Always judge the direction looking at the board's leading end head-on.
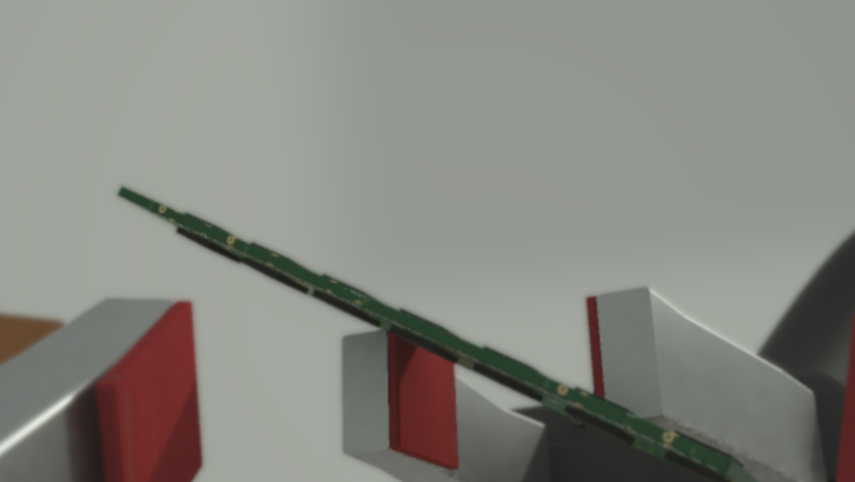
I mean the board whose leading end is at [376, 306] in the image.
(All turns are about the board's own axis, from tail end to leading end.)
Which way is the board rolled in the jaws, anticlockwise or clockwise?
clockwise
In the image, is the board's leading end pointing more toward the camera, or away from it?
toward
